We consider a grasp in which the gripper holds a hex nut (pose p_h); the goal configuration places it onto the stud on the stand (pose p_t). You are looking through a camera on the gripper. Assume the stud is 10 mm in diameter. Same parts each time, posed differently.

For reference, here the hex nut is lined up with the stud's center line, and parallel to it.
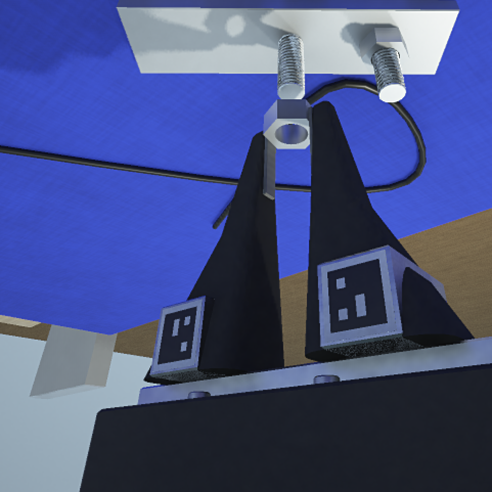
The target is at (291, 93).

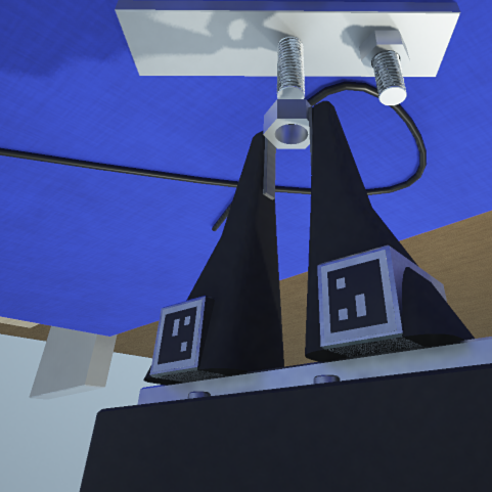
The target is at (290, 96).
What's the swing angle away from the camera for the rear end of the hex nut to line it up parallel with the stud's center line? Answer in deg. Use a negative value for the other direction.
0.0
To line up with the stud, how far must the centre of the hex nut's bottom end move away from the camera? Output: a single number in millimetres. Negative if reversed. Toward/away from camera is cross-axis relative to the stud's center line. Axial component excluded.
-0.2
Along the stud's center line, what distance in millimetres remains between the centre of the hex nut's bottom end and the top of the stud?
8.2 mm

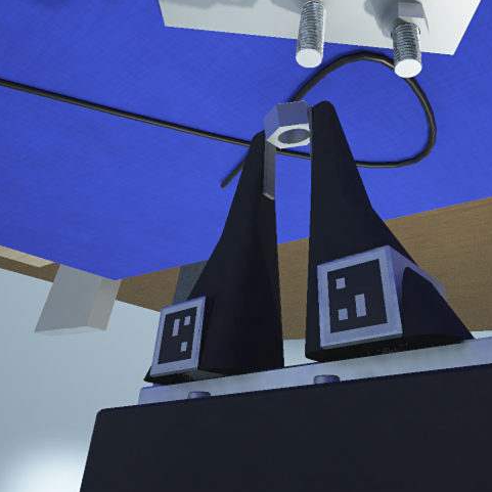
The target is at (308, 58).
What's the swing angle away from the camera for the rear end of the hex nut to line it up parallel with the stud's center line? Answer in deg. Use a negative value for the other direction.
-7.3
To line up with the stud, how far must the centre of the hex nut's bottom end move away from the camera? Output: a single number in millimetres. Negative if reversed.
-3.4
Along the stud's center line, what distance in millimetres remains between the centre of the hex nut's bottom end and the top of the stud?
23.2 mm

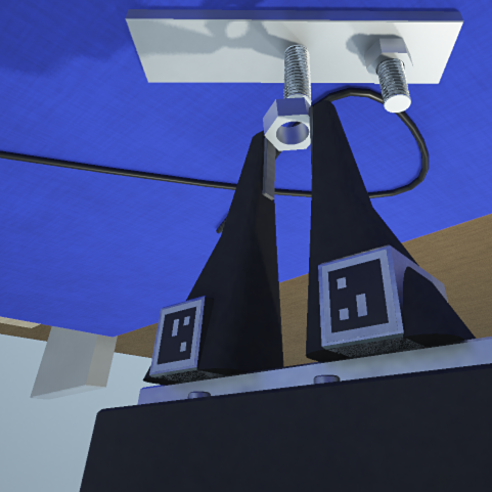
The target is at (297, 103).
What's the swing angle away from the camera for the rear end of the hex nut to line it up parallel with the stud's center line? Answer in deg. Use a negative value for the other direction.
+6.4
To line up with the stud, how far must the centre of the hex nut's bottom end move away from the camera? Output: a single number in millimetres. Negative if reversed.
+3.4
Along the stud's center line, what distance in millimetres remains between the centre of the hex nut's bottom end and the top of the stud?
8.4 mm

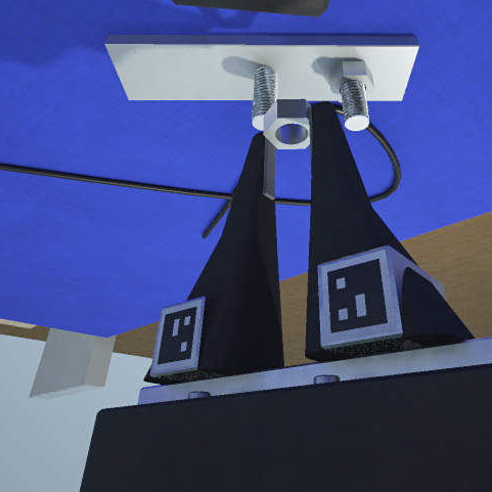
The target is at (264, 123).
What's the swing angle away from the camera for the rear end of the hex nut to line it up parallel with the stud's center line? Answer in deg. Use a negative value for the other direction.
+1.3
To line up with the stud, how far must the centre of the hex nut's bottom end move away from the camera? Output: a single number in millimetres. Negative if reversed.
+17.5
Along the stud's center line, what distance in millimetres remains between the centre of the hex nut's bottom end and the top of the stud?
10.5 mm

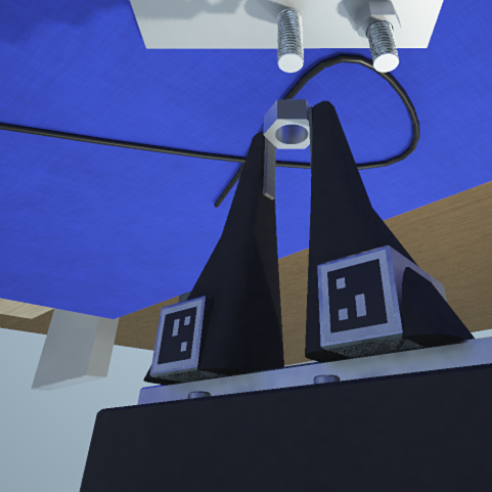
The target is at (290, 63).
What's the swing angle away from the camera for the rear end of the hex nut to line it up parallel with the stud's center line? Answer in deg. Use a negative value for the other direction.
0.0
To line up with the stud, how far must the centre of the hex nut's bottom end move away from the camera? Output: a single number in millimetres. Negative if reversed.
+0.3
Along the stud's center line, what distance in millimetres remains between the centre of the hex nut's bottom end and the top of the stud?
25.0 mm
